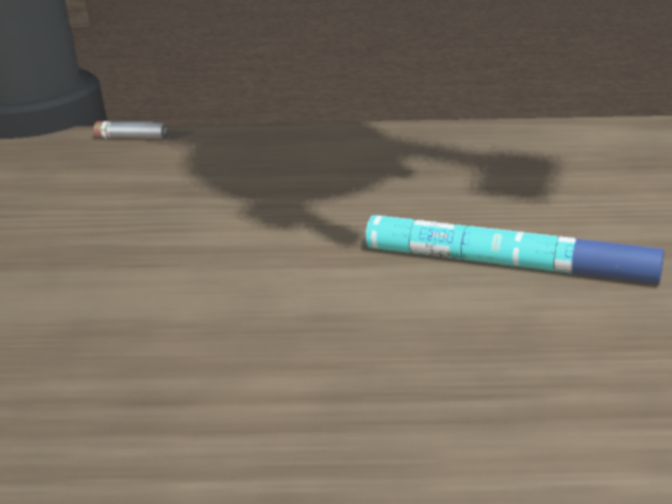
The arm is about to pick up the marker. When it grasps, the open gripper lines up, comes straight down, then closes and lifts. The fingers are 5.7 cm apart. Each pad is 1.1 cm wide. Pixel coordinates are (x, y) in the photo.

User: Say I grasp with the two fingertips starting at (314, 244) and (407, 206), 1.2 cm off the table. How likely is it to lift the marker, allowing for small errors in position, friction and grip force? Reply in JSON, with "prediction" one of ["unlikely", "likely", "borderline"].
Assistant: {"prediction": "unlikely"}
